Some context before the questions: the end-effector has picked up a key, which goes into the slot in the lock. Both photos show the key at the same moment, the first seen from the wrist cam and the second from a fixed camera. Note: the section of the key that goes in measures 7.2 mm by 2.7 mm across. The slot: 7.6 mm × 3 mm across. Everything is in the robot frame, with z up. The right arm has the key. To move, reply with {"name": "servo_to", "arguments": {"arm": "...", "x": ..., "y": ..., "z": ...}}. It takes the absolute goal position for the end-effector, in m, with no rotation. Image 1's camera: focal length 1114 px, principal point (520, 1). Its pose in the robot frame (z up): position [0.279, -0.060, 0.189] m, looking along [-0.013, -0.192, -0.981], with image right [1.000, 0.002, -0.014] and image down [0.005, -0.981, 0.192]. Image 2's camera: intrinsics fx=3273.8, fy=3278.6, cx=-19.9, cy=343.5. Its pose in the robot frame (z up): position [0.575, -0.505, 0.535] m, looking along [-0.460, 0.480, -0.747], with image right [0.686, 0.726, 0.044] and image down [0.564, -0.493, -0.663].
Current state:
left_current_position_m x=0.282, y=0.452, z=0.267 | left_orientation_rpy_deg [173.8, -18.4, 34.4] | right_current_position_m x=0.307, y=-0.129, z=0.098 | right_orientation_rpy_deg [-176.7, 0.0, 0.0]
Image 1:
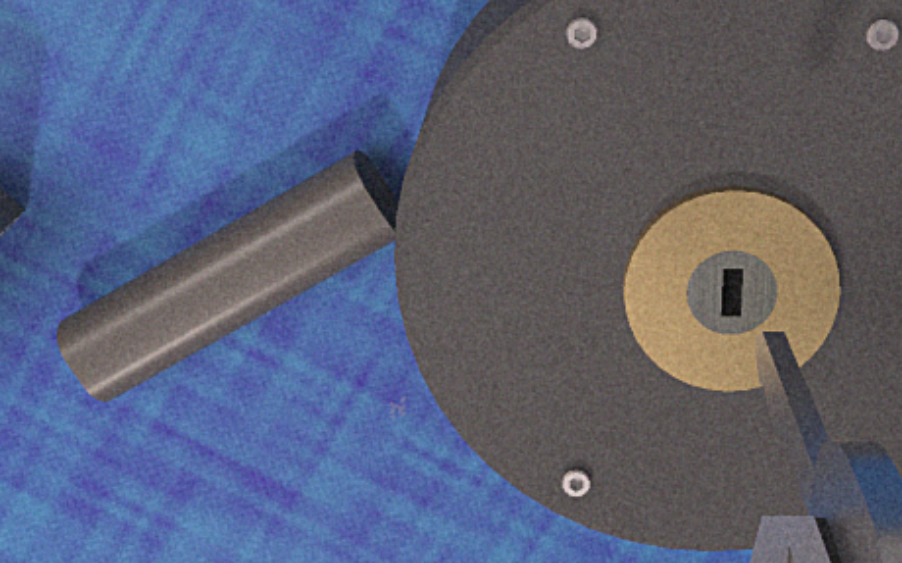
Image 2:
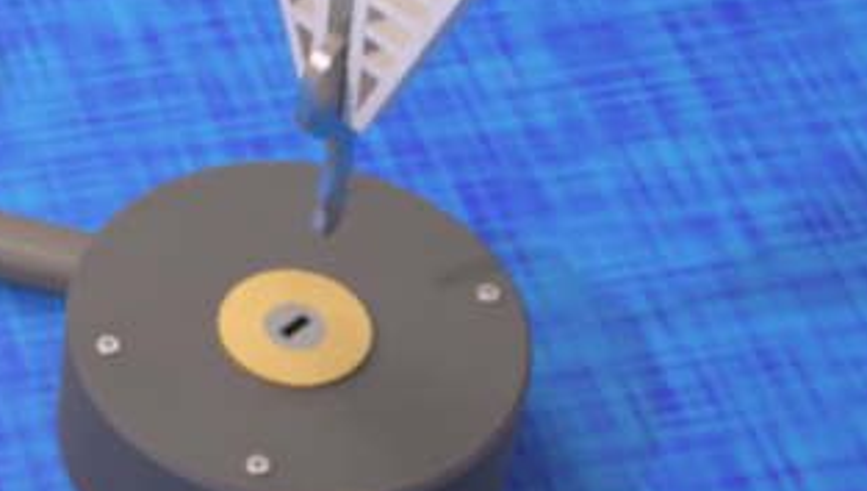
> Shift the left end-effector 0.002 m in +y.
{"name": "servo_to", "arguments": {"arm": "left", "x": 0.282, "y": 0.454, "z": 0.267}}
